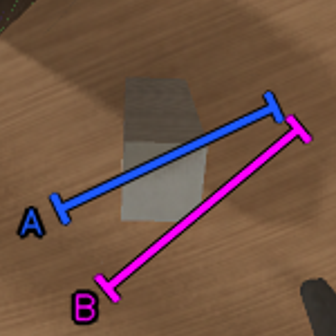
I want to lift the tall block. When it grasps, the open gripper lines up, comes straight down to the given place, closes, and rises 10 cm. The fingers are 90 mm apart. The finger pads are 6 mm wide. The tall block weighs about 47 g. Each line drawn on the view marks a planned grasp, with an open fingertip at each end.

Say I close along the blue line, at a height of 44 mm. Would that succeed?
Yes.
